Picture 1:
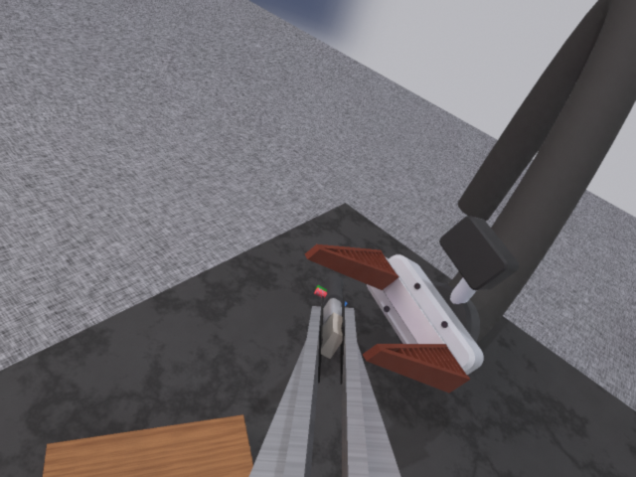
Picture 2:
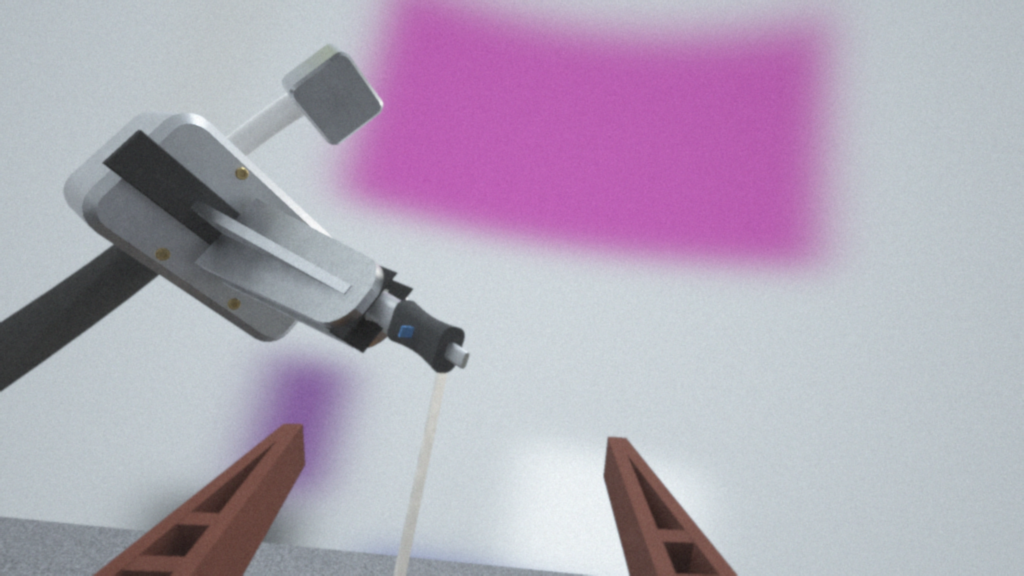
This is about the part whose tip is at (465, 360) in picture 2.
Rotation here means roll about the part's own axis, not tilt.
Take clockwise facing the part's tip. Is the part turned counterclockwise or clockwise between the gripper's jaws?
Counterclockwise
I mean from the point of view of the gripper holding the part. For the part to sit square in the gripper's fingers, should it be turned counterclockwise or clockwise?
Counterclockwise
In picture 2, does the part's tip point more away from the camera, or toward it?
Toward
